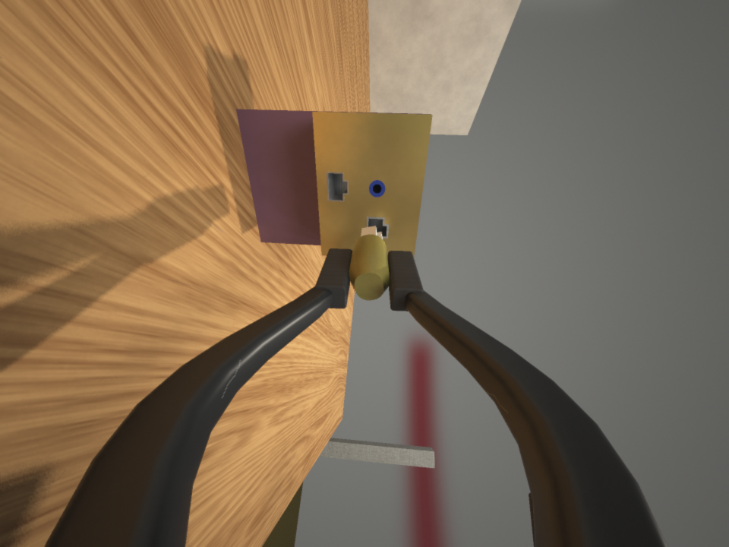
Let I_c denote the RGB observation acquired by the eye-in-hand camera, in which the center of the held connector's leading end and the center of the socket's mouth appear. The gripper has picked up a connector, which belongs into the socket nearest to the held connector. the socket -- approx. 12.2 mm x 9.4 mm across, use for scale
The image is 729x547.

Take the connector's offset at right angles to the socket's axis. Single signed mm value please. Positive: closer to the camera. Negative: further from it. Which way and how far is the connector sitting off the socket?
-2
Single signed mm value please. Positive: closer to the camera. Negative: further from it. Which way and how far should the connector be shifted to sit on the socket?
2
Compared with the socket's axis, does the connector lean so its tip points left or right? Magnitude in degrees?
3° left
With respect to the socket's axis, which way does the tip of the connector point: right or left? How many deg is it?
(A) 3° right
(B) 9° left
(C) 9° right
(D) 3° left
D
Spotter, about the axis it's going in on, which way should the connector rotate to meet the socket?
Clockwise
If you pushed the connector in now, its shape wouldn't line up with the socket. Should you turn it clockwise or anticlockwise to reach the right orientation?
Turn it clockwise.
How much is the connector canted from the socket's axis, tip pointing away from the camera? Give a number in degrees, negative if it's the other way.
-3
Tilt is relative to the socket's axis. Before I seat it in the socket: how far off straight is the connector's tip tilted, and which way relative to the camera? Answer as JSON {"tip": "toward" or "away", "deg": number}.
{"tip": "toward", "deg": 3}
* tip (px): (370, 238)
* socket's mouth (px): (375, 230)
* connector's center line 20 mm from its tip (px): (370, 256)
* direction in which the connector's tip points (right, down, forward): [0.03, -0.52, 0.86]
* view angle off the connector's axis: 22°
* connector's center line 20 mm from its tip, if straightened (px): (367, 254)
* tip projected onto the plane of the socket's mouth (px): (371, 233)
